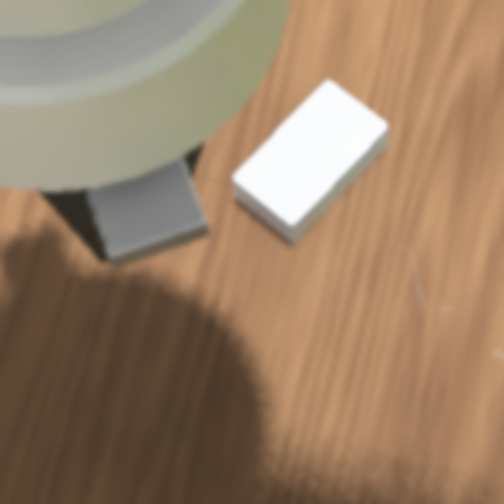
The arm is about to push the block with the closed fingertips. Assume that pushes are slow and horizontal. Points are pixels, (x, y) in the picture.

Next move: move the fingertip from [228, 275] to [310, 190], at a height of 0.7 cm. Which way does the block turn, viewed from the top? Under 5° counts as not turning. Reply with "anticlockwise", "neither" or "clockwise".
anticlockwise
